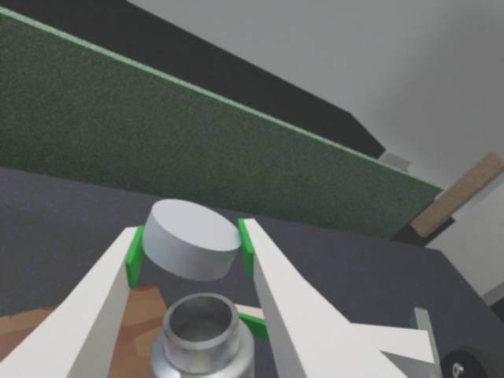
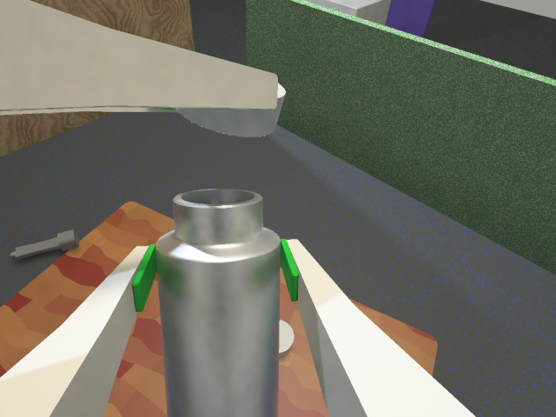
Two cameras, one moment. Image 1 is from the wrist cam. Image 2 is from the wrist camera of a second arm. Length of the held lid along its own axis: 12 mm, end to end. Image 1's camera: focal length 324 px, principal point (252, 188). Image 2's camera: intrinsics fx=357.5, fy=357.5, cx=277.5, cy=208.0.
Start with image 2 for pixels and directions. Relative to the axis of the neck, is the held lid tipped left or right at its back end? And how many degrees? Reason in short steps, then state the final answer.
Leading end at (226, 114)
10 mm back along its center line: (232, 83)
If it were straight, that would be at (225, 81)
The difference has a component of 6.7 px right
At about 3.21 px/mm, that's 6.7 / 3.21 = 2.1 mm
Its back end leans asin(2.1 / 10) = 12° that way, so its leading end points left
So: 12 degrees right
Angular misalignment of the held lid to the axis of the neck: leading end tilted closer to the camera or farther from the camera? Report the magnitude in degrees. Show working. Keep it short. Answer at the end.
If it were straight, the held lid would be seen about 91° from end-on
It's seen about 70° from end-on
Its back end leans 91 - 70 = 21° closer to the camera, so its leading end points farther from the camera
So: 21 degrees farther
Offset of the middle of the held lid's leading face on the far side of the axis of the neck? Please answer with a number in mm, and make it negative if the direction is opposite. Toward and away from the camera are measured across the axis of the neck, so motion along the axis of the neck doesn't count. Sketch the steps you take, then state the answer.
Image 2: leading end at (226, 114), neck at (218, 196)
Image 1: leading end at (186, 251), neck at (201, 317)
Let g be the gap along the axis, d the offset away from image 2's camera, and s the offset to the right in image 2
s ≈ 3.0 mm
In image 2 it looks 26.6 mm out along the axis: 0.98 g + 0.2 d = 26.6
In image 1 it looks -3.8 mm across the axis (right is positive): -0.88 d + 0.47 s = -3.8
Solving: g = 25.9 mm, d = 5.9 mm
So: 5.9
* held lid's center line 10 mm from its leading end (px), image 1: (196, 227)
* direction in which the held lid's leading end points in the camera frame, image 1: [-0.41, 0.88, 0.25]
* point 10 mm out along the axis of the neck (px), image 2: (217, 165)
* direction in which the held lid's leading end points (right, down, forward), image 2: [-0.27, 0.81, 0.52]
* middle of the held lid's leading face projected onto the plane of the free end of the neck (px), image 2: (227, 192)
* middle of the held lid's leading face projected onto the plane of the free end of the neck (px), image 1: (190, 308)
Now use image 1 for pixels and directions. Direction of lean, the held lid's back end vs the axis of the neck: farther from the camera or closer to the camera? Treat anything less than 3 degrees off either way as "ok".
ok
